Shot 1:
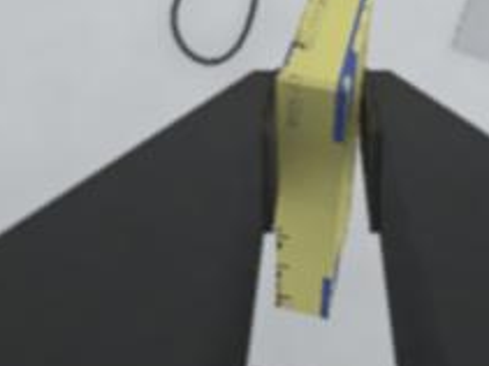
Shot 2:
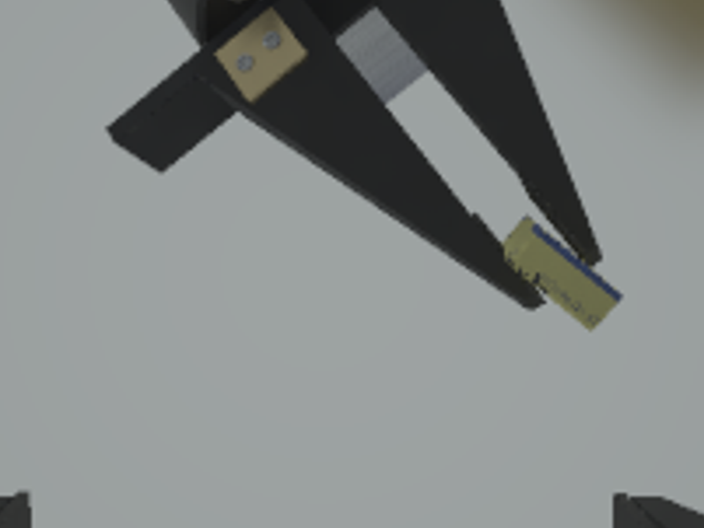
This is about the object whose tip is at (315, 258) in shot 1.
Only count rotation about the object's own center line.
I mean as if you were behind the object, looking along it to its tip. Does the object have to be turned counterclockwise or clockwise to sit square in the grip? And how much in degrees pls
counterclockwise, 13 deg

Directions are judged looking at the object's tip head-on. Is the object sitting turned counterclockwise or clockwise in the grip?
counterclockwise

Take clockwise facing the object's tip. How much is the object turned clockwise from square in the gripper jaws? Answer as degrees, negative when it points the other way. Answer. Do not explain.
-13

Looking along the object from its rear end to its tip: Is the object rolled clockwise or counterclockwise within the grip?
clockwise
